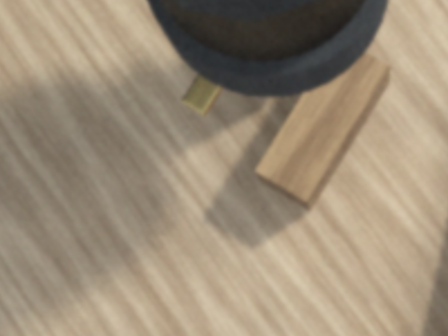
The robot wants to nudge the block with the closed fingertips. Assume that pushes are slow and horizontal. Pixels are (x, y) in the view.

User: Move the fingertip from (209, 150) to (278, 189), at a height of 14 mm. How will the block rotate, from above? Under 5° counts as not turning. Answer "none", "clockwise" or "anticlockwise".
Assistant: anticlockwise
